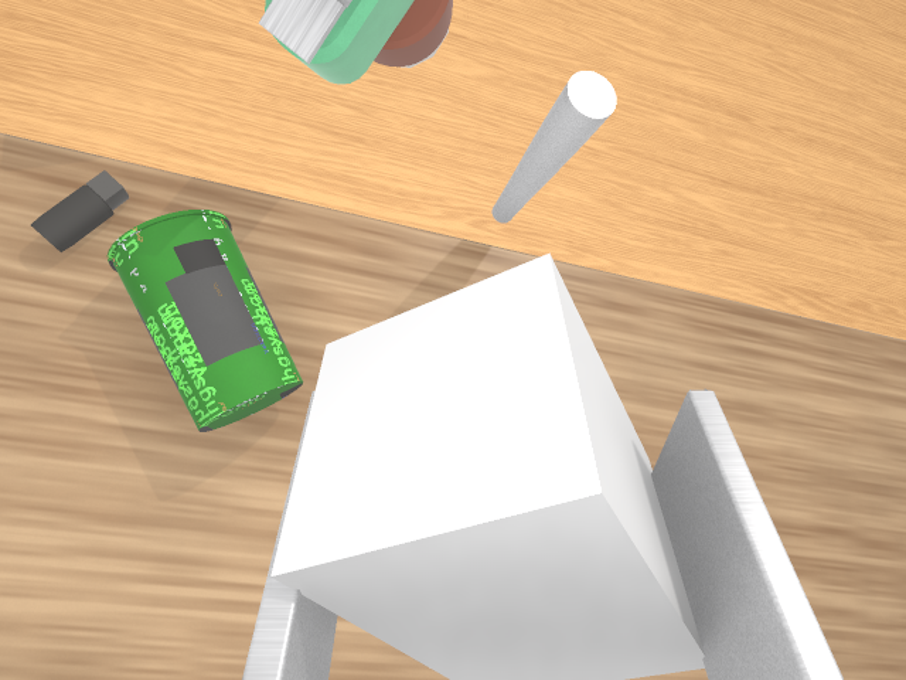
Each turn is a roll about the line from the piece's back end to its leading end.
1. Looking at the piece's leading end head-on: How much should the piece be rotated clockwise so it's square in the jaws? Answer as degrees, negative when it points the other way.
-28
